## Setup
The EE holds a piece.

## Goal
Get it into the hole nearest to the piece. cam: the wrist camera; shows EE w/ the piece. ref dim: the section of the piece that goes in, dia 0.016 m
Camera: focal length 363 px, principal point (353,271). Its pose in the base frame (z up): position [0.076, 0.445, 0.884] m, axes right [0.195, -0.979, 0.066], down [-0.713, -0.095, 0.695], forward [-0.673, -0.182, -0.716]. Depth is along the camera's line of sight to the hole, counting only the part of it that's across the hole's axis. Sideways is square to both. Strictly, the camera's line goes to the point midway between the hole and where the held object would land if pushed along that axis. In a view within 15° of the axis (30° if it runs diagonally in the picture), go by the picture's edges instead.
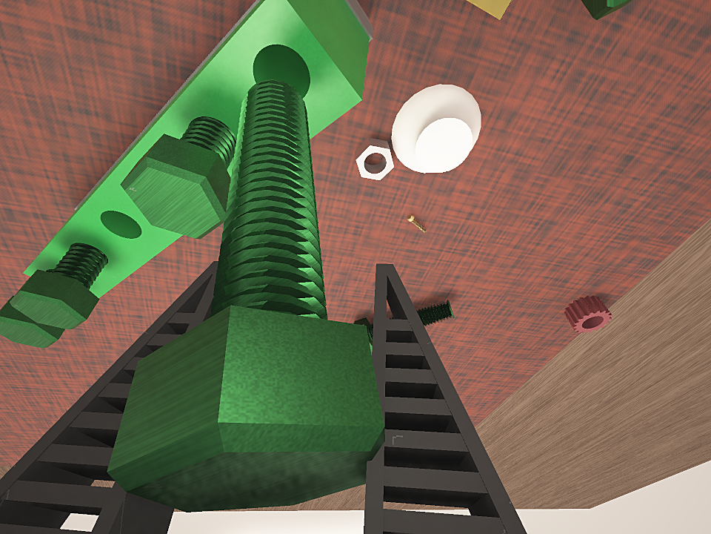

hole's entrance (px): (281,76)
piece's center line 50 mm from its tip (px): (272,255)
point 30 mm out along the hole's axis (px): (256,131)
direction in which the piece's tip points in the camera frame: [-0.13, -0.75, 0.65]
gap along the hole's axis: 20 mm
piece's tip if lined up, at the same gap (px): (265,110)
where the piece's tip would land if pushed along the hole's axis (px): (289,76)
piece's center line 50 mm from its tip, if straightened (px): (210,262)

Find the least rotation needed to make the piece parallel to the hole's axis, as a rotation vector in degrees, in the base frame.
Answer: [-11, -4, -1]

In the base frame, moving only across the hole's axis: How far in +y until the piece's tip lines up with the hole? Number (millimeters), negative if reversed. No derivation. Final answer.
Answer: 2

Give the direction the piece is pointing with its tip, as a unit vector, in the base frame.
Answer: [0.07, 0.08, -0.99]

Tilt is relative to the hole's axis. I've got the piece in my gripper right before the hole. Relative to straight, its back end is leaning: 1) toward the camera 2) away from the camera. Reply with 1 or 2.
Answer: 1

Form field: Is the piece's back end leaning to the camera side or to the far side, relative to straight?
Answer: The back end leans 7° to the camera side.

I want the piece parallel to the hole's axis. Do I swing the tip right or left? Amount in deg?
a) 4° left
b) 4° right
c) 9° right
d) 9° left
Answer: c

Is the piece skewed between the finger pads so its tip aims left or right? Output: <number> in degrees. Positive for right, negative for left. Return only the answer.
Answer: -12
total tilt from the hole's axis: 12°
